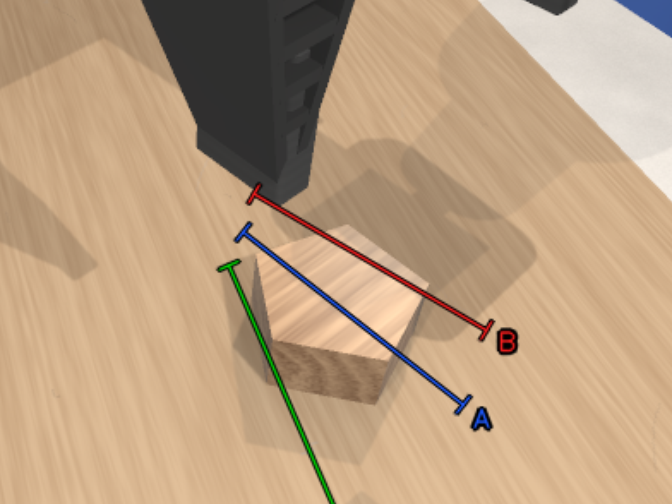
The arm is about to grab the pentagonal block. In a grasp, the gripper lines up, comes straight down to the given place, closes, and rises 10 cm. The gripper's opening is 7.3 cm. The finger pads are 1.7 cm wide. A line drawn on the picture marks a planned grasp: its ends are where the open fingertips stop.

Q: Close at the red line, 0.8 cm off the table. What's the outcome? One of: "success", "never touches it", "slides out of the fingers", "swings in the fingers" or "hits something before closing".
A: success
